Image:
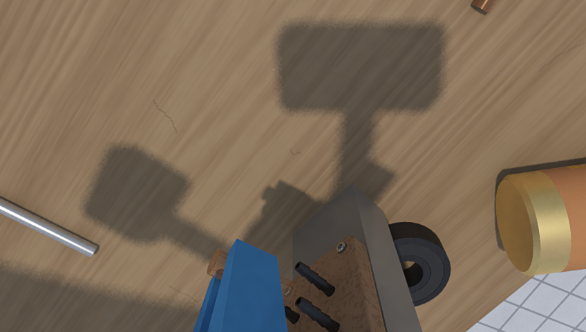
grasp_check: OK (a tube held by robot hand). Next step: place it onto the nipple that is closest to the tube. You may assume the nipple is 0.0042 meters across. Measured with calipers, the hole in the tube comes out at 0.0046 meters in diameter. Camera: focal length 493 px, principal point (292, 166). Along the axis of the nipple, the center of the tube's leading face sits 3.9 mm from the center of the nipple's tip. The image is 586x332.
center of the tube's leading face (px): (289, 294)
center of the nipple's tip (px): (298, 301)
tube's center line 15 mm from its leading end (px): (245, 275)
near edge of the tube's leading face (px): (293, 297)
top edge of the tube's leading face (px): (294, 282)
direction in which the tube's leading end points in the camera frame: [0.85, 0.44, 0.28]
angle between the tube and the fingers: 87 deg
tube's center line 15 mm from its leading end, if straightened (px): (252, 266)
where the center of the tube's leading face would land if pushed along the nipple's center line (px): (298, 301)

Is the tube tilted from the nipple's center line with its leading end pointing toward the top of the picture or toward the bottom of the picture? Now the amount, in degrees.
12 deg up

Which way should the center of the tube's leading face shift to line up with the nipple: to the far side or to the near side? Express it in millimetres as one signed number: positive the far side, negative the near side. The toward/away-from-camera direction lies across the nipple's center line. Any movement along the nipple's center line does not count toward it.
-0.2

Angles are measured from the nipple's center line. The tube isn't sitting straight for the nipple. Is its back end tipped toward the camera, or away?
Away

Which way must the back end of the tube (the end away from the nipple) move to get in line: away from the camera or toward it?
Toward it
